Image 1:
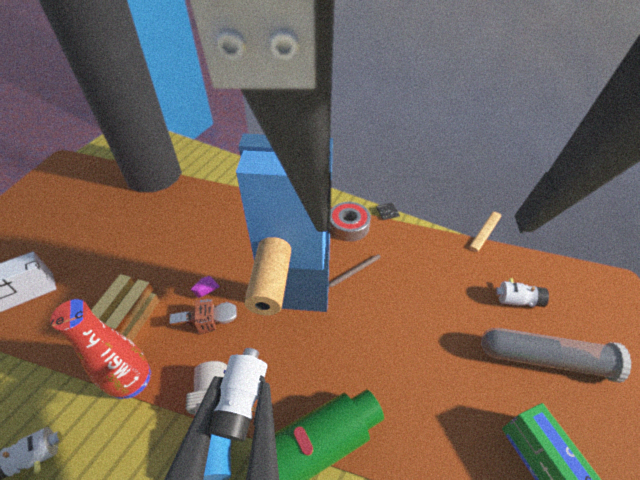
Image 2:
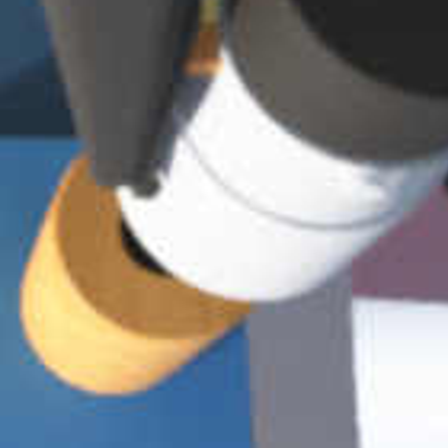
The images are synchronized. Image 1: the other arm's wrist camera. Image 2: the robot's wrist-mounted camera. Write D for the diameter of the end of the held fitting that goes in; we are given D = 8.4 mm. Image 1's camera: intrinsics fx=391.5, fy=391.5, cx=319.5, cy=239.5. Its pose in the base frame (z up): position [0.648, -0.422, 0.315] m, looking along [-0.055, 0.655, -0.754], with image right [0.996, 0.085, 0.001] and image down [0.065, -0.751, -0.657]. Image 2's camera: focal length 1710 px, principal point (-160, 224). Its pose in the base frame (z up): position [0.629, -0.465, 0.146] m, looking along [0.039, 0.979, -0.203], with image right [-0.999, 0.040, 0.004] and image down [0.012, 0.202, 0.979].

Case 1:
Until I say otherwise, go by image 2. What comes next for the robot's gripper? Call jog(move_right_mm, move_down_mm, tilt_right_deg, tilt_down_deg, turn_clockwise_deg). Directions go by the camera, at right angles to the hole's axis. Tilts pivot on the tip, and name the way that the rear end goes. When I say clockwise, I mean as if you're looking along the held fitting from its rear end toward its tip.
jog(-0.1, -3.5, -6, 6, 0)
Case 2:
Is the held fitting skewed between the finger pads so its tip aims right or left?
left
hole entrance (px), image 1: (262, 306)
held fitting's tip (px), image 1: (251, 350)
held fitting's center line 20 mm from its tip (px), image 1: (240, 388)
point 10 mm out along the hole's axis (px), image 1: (259, 320)
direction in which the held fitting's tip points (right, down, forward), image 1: [0.18, -0.81, 0.56]
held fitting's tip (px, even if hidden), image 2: (224, 197)
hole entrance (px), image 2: (166, 229)
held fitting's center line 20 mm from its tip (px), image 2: (304, 103)
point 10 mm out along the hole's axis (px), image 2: (182, 207)
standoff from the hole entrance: 30.2 mm
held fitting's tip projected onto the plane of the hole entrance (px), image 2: (168, 265)
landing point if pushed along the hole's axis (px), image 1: (261, 303)
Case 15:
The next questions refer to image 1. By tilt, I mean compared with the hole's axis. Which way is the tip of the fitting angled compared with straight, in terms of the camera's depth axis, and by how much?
Toward the camera, 7°
